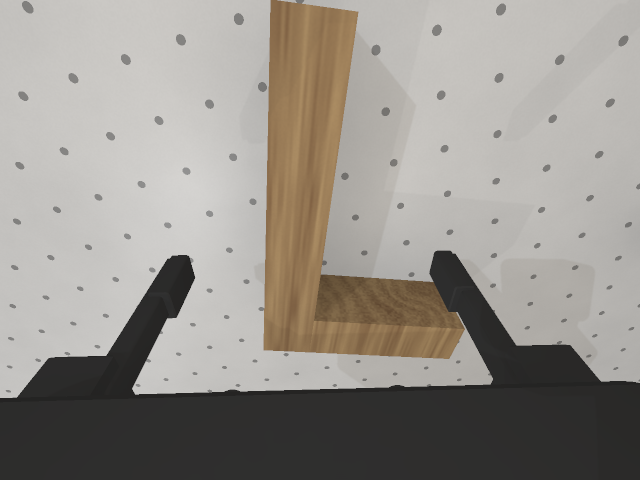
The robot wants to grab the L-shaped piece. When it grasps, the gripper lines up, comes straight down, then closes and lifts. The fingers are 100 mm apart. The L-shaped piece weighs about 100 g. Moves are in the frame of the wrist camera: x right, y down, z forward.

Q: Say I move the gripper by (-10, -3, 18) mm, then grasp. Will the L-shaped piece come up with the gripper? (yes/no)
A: yes

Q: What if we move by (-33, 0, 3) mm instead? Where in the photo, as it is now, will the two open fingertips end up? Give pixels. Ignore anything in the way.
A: (118, 266) and (352, 261)

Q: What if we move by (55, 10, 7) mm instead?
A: (324, 287) and (548, 283)

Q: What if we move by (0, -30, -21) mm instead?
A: (168, 186) and (452, 182)

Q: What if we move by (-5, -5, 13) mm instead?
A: (194, 254) and (411, 250)

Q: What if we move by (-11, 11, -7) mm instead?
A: (157, 295) and (410, 290)
